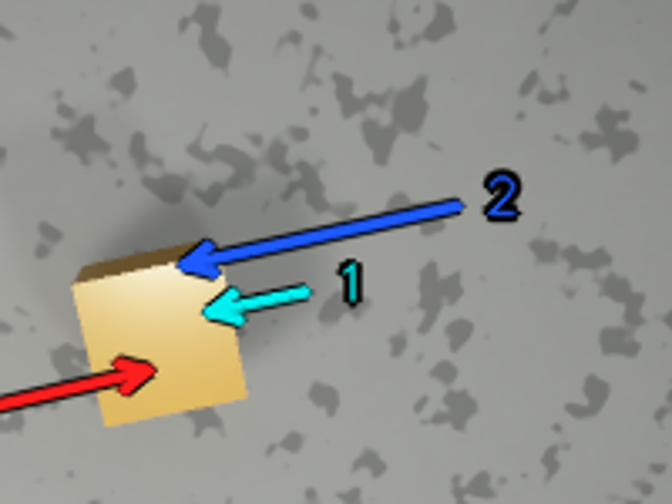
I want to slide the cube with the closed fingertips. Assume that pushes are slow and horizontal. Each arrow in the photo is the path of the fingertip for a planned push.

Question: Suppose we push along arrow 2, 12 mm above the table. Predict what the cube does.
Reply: It slides, and turns counterclockwise by about 35° (seen from above).

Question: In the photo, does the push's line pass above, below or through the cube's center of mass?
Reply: Above it

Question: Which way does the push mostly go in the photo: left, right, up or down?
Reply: left

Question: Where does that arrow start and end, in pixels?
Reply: From (457, 206) to (185, 264)
